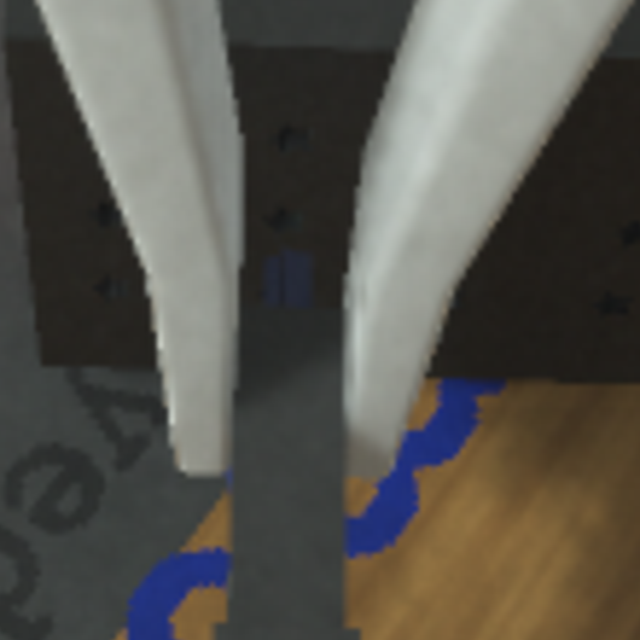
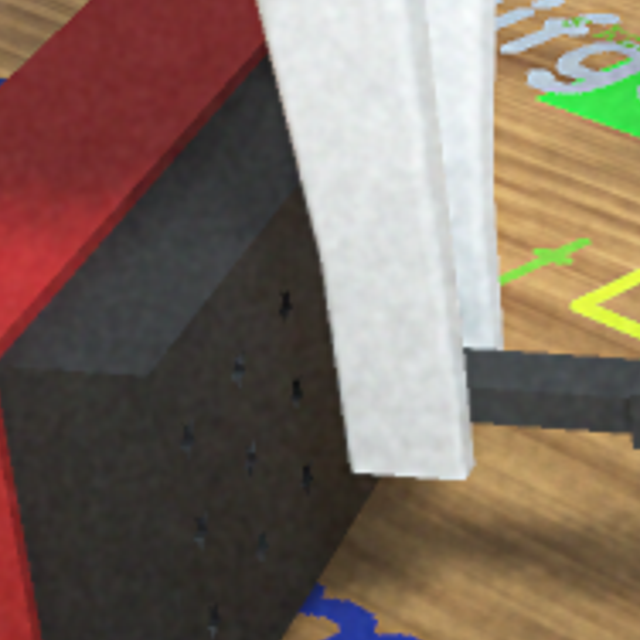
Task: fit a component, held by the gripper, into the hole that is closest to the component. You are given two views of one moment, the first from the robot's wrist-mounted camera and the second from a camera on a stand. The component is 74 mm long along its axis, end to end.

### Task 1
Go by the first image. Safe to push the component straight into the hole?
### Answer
Yes. It's lined up and straight, so push it straight in.
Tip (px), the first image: (290, 259)
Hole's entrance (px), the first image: (291, 140)
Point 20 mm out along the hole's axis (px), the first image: (289, 347)
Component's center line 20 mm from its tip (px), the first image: (287, 481)
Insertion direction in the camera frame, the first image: [0.02, -0.90, 0.43]
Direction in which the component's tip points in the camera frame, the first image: [0.02, -0.90, 0.43]
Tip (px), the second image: (341, 376)
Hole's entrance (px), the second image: (238, 369)
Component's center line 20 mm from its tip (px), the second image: (520, 388)
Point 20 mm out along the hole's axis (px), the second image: (414, 381)
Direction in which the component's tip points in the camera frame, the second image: [-0.97, -0.07, 0.24]
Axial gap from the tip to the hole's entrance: 11.8 mm
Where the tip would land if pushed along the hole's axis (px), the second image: (238, 369)
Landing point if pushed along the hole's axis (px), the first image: (291, 140)
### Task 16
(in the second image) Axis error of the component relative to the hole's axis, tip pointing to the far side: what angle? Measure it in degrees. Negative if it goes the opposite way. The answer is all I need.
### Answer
0.0
